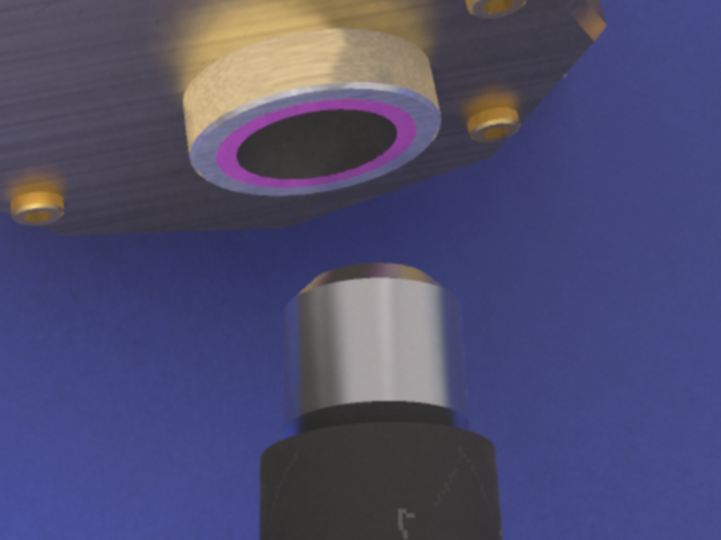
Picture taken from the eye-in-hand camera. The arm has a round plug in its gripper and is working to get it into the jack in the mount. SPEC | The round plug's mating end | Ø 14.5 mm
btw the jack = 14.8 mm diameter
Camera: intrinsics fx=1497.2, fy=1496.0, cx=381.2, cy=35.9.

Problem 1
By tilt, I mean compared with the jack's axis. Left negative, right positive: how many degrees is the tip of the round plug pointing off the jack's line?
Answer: 7°
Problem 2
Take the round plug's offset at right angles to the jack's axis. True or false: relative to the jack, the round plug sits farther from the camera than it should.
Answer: False
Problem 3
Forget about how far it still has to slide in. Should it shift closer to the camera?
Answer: No
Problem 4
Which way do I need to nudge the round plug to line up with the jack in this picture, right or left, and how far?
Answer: Left, 2.5 mm
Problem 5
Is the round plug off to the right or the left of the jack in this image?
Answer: The right
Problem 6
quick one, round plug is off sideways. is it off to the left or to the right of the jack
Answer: to the right
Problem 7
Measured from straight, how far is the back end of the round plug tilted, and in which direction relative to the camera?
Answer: 4°, toward the camera
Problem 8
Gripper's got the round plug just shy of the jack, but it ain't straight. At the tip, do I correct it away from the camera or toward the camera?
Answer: Toward
